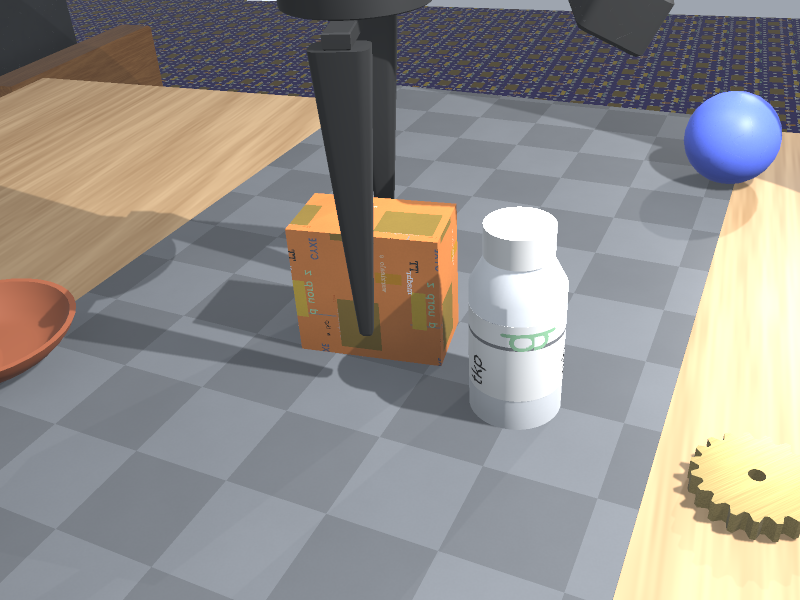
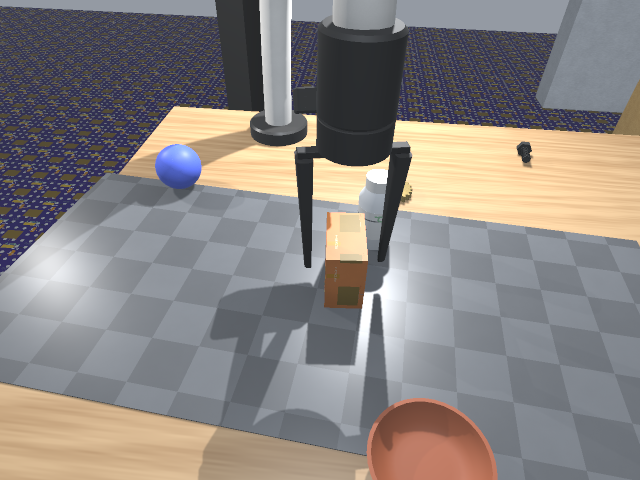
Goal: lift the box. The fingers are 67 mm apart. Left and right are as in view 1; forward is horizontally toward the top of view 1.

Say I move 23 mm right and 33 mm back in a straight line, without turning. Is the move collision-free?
No
